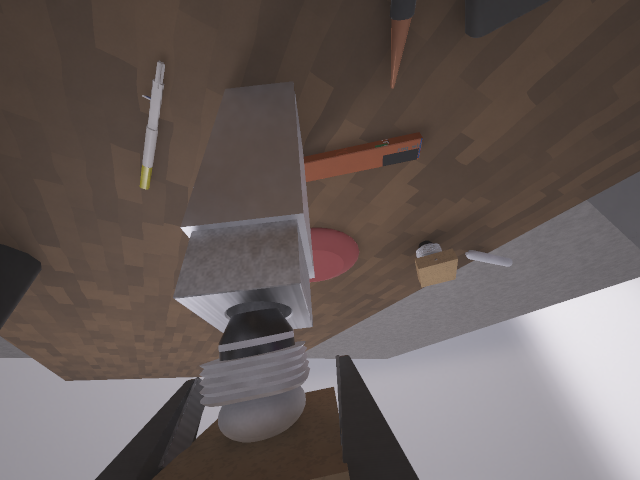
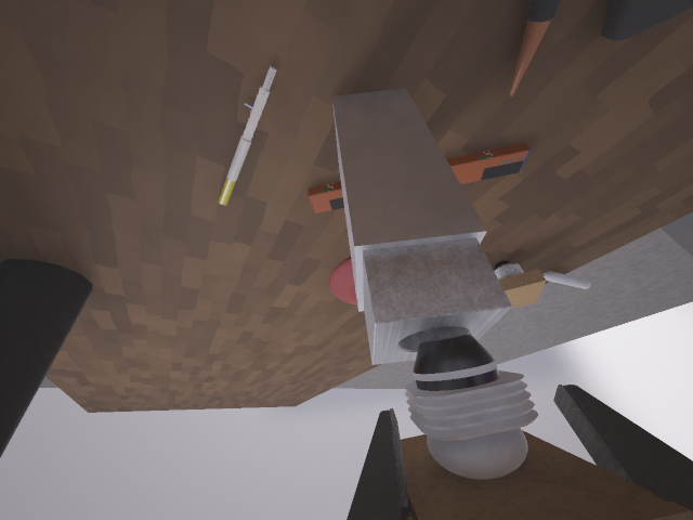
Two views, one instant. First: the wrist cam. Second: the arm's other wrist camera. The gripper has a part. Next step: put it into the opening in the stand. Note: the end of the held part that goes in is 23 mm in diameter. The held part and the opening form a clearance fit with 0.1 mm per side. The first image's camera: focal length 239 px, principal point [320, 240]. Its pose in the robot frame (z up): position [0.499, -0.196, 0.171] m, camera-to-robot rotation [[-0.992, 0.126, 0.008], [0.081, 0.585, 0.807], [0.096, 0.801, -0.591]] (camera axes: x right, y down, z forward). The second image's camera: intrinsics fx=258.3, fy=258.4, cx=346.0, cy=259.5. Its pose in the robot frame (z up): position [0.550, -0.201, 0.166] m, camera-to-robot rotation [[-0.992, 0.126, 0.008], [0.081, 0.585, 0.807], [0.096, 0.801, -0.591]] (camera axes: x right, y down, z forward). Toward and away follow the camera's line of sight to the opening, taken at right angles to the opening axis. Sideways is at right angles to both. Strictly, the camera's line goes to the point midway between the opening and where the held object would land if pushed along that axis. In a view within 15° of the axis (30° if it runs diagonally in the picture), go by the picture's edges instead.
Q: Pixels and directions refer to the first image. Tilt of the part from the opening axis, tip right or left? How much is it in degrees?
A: Left, 8.7°
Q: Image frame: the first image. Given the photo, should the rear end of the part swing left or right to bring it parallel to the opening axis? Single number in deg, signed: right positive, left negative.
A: -8.7
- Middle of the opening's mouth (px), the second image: [432, 340]
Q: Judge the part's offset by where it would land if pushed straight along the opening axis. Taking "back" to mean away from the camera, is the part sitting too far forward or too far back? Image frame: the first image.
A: too far forward
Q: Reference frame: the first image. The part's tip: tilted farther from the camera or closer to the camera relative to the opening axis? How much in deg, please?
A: Closer, 15.7°
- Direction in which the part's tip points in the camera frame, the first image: [-0.18, -0.93, 0.32]
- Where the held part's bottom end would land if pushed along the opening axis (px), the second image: [441, 330]
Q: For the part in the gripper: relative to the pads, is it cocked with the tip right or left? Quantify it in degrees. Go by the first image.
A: Left, 0.7°
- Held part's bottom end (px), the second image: [444, 338]
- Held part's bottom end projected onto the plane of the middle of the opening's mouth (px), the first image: [255, 305]
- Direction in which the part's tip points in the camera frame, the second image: [-0.18, -0.93, 0.32]
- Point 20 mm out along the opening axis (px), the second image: [453, 408]
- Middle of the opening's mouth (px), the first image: [259, 314]
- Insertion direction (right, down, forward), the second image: [-0.10, -0.80, 0.59]
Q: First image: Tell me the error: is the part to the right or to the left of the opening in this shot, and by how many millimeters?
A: To the left, 2 millimeters
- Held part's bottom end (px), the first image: [255, 312]
